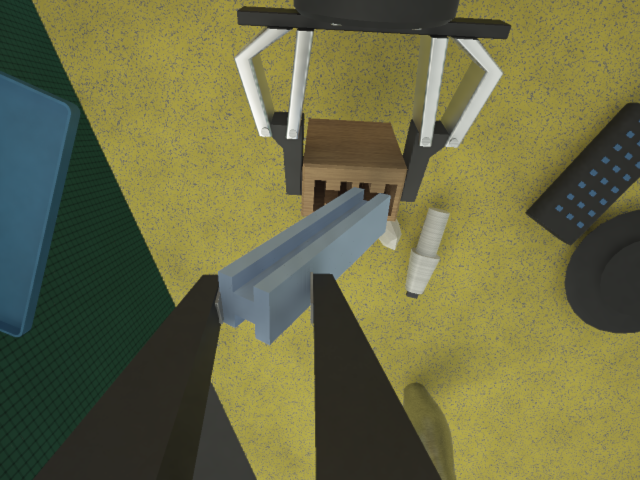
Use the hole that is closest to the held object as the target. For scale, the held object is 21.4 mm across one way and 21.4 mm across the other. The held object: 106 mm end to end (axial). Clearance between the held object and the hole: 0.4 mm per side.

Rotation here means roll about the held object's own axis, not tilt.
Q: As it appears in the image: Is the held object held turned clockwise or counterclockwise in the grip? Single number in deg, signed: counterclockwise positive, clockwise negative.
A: -3.0
